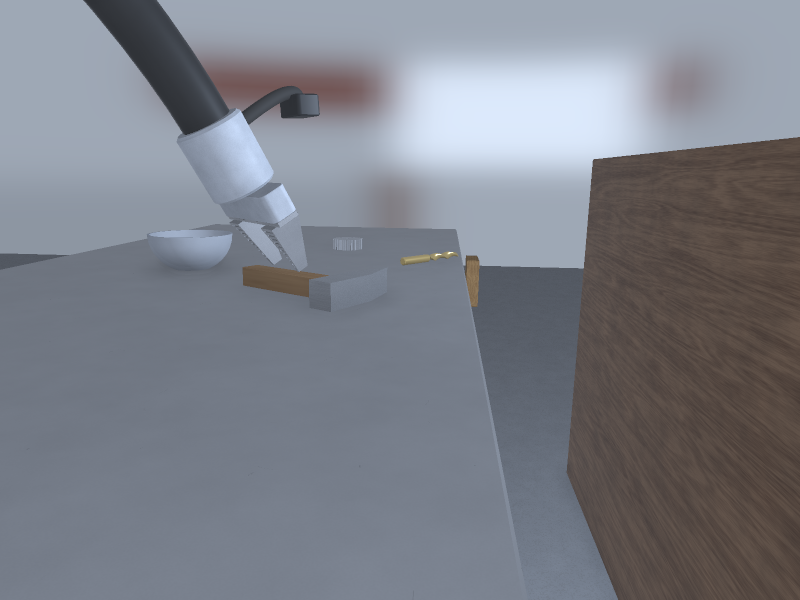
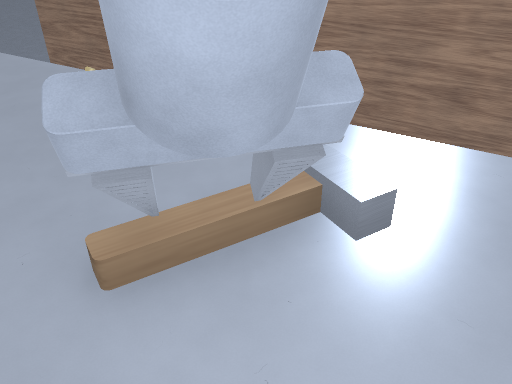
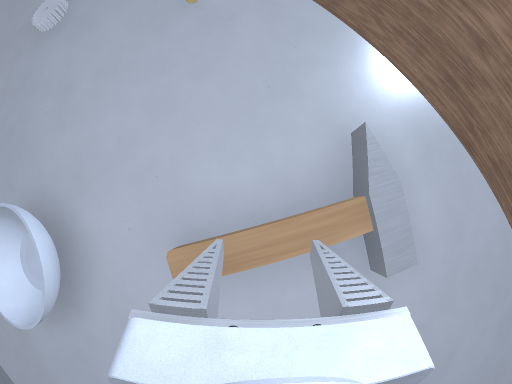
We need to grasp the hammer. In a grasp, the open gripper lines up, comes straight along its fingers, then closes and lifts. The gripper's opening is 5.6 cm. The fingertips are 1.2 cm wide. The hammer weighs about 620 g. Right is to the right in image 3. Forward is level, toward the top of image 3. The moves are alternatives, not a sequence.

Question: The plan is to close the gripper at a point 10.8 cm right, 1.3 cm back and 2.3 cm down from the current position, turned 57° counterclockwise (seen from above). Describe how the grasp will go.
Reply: It slips out as the fingers close.

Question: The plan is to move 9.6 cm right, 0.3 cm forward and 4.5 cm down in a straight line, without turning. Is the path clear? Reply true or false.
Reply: false

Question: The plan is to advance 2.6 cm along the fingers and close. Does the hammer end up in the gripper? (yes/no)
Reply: no
